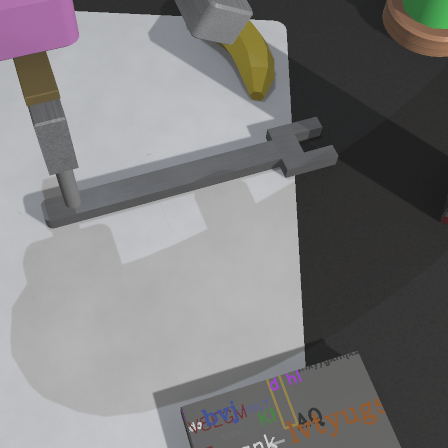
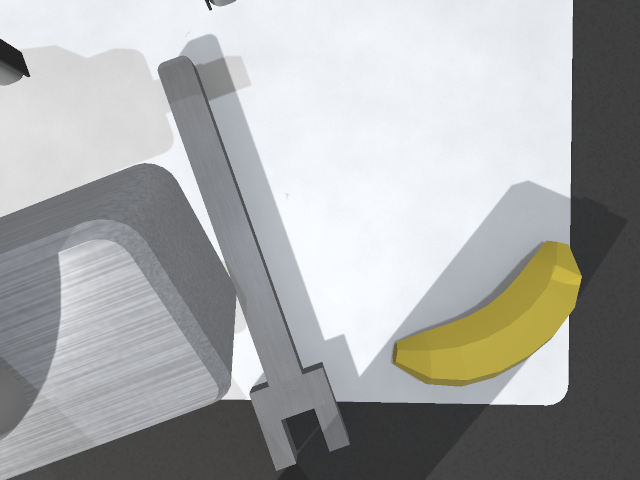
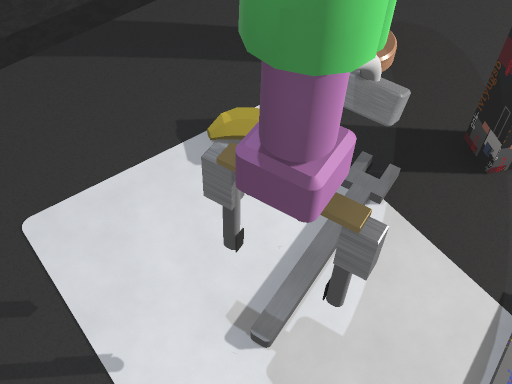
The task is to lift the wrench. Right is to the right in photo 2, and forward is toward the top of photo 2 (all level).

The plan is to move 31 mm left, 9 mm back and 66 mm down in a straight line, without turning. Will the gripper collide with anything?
No
